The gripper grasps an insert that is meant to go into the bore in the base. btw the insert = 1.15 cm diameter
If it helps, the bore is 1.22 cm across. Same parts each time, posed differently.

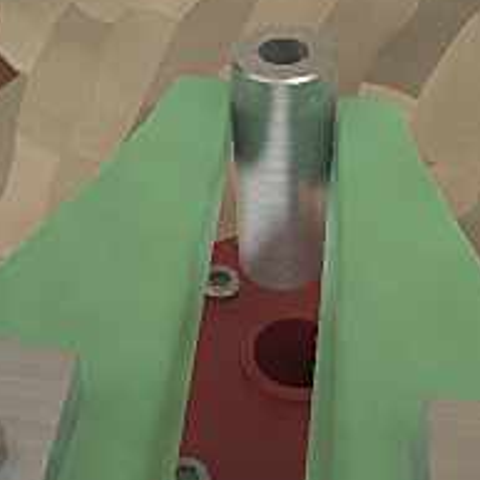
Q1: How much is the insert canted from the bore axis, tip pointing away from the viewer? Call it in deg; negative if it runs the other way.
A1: -1
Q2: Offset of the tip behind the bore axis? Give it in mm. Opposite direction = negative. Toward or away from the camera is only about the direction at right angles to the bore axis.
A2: +3.1
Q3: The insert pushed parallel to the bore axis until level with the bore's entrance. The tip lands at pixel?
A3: (272, 330)
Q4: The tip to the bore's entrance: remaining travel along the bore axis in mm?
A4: 15.4 mm

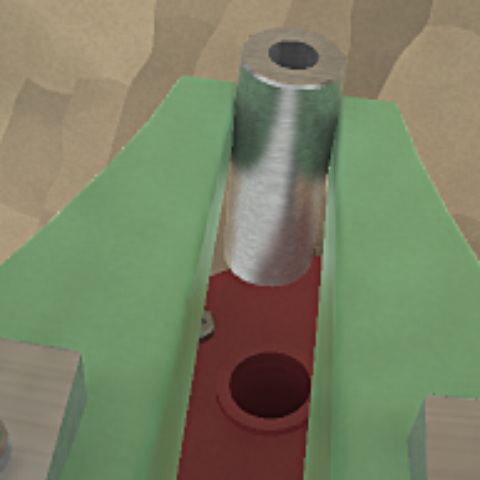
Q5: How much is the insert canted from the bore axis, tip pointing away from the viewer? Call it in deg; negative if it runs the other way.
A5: +1
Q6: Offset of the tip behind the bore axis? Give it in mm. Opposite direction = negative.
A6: +3.1
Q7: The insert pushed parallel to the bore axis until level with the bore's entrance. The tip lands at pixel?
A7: (270, 367)
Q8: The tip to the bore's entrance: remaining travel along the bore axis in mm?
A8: 25.4 mm

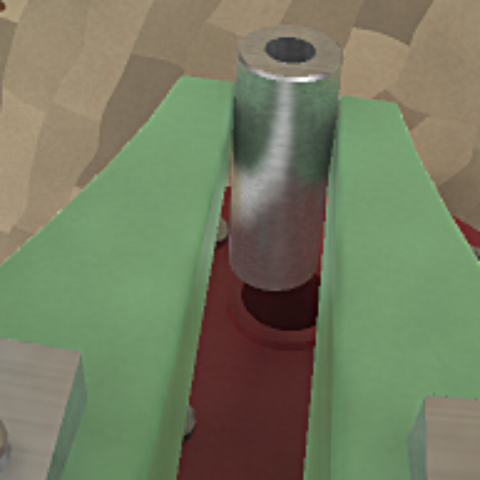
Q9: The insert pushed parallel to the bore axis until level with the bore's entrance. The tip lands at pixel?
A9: (268, 293)
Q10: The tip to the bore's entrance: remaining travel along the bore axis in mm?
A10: 6.8 mm

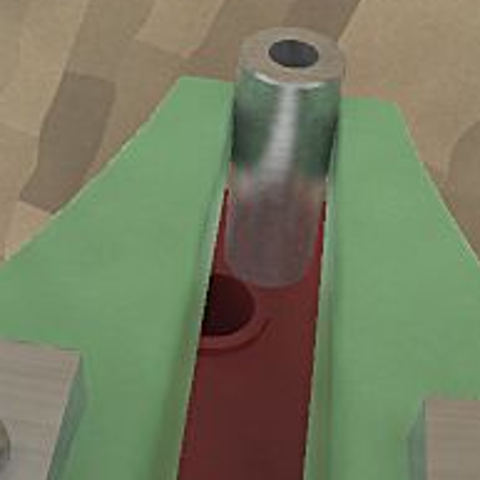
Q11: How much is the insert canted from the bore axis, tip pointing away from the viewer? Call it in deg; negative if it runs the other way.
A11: +3
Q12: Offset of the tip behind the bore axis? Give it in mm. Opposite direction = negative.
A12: -0.1
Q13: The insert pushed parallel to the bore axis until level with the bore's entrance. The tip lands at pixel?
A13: (261, 309)
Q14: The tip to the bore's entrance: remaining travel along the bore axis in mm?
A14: 10.6 mm

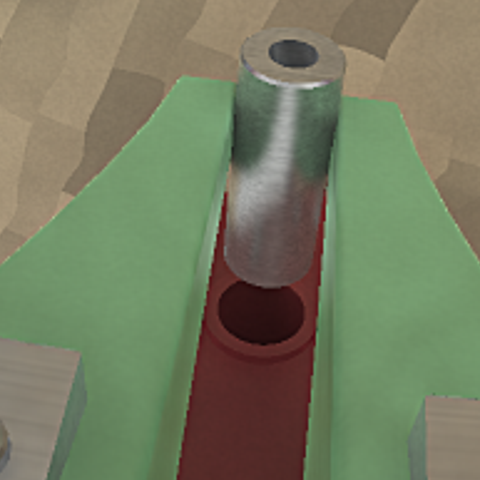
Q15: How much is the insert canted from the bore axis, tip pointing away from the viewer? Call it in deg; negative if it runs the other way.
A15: 0
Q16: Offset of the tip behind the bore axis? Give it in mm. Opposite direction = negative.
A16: 0.0
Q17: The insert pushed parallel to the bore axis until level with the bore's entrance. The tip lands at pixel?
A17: (261, 310)
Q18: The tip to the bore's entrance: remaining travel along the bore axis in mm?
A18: 11.5 mm

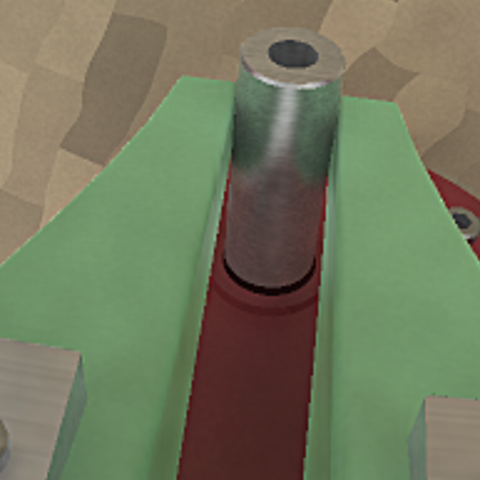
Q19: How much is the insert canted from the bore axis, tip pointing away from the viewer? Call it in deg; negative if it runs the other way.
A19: 0
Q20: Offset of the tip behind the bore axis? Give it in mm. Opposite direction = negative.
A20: 0.0
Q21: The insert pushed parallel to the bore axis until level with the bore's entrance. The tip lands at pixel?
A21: (268, 259)
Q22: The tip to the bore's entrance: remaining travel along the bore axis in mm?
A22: 1.2 mm

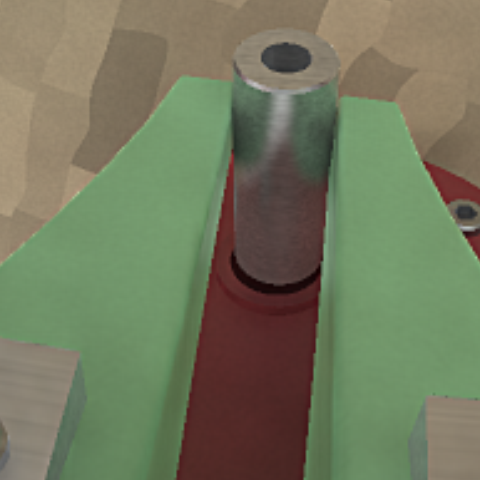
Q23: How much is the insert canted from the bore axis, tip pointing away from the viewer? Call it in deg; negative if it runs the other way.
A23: +4
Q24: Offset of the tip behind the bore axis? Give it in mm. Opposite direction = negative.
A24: -0.2
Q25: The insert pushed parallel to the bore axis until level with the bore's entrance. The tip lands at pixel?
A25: (278, 261)
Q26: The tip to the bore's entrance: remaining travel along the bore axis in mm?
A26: 2.2 mm
